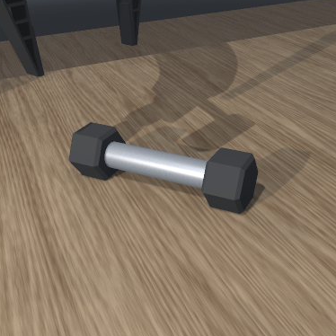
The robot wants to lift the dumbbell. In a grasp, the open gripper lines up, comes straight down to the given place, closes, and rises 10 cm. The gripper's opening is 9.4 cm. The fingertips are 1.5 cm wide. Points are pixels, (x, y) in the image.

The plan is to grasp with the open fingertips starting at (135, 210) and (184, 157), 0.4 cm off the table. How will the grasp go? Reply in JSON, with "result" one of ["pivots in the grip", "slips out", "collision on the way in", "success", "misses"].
{"result": "success"}
